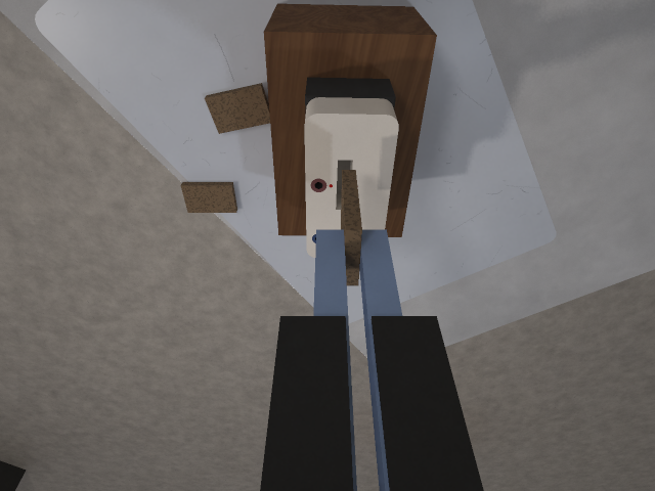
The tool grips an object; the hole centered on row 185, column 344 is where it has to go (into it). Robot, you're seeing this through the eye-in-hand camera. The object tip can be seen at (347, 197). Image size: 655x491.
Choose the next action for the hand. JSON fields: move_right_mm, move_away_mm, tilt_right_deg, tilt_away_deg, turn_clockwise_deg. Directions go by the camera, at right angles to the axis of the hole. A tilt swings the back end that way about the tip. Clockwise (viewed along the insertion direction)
{"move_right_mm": -1.7, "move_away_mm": 8.6, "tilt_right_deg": 0, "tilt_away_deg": 1, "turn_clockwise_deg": 1}
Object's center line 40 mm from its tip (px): (351, 247)
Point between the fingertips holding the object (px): (350, 240)
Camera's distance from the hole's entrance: 23.6 cm
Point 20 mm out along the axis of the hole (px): (345, 205)
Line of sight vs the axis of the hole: 32 degrees
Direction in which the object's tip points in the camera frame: [0.00, -0.63, 0.77]
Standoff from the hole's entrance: 24.8 mm
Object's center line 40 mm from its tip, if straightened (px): (351, 247)
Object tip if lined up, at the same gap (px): (345, 211)
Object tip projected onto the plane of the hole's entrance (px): (346, 172)
